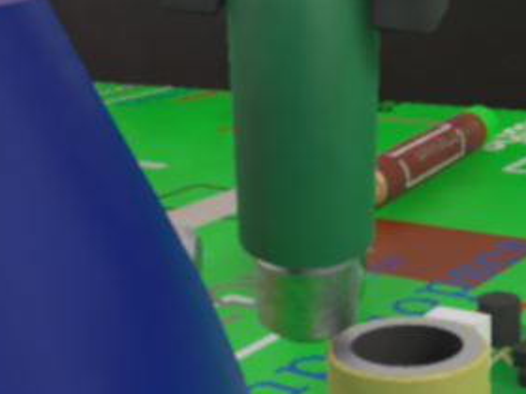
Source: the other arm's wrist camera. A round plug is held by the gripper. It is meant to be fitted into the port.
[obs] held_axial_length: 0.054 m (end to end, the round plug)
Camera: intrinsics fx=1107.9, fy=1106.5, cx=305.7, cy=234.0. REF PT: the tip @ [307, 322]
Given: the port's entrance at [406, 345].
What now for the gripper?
Tilt the round plug's tail end 3° to the left and 14° further from the camera, pivoting on its tip. Move the round plug 13.0 mm to the right and 6.3 mm nearer to the camera. Then push it straight in.
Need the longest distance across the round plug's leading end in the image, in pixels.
71 px
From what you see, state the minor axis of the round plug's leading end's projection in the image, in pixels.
41 px
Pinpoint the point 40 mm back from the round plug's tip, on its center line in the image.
[303, 41]
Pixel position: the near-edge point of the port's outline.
[410, 367]
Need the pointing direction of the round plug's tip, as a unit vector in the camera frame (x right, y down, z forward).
[0.01, 0.86, 0.51]
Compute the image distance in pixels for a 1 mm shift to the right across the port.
7.7
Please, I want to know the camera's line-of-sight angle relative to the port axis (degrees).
68°
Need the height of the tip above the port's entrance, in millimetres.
1.3 mm
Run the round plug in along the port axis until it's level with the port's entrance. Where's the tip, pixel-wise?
[307, 331]
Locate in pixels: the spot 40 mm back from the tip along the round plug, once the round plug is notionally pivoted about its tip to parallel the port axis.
[289, 23]
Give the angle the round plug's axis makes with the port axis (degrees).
14°
